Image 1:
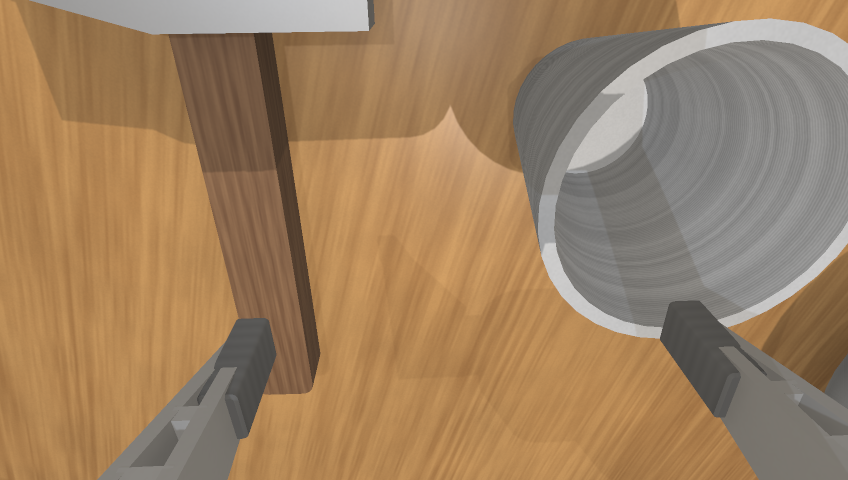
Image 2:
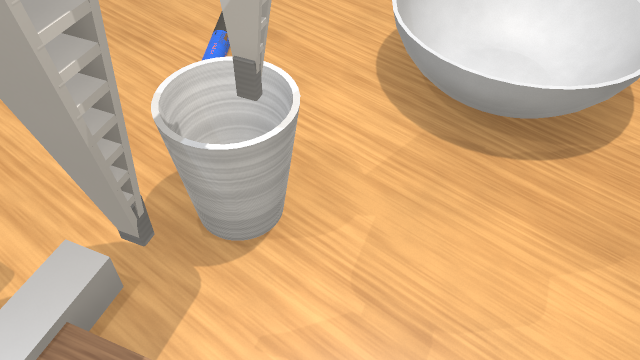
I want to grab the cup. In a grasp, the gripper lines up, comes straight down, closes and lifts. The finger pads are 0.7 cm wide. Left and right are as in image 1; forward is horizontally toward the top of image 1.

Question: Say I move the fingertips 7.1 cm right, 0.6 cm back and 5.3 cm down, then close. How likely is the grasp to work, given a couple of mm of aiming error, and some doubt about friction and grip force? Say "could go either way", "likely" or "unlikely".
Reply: unlikely

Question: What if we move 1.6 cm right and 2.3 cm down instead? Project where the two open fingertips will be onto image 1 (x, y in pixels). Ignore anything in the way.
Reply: (361, 272) and (680, 260)
